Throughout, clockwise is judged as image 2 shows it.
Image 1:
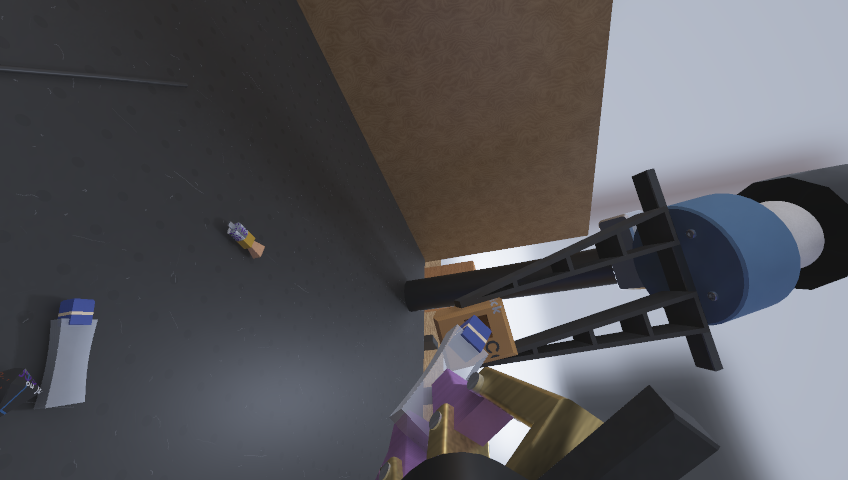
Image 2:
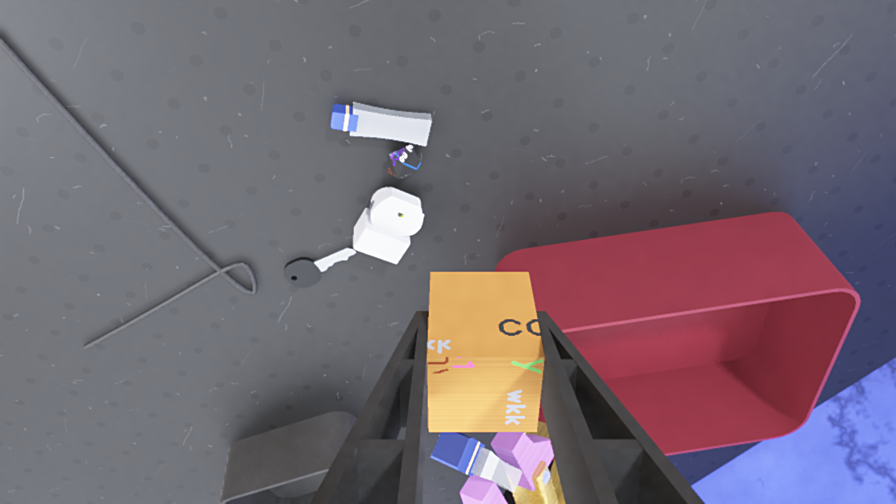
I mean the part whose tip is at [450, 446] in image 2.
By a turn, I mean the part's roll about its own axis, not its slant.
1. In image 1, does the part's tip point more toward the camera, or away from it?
away

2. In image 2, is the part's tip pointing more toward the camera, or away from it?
toward
